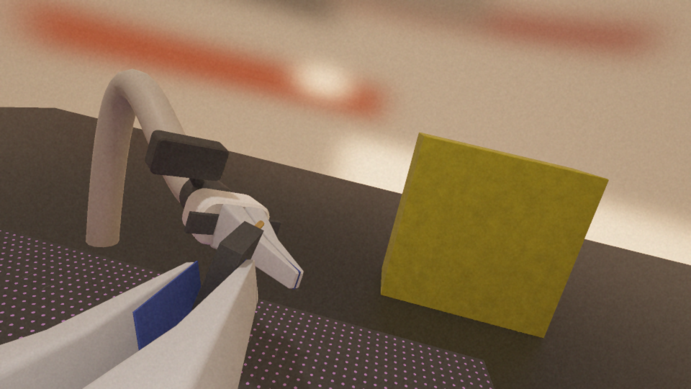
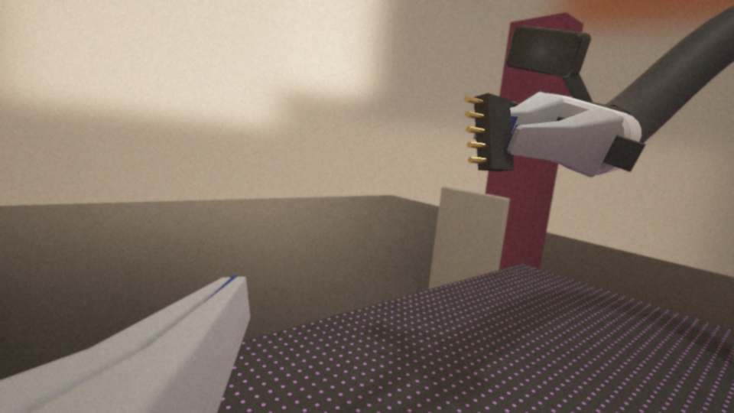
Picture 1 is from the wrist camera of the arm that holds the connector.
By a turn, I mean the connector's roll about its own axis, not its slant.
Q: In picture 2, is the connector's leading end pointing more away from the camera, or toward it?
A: toward
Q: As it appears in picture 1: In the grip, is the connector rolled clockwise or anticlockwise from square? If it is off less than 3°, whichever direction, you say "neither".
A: clockwise
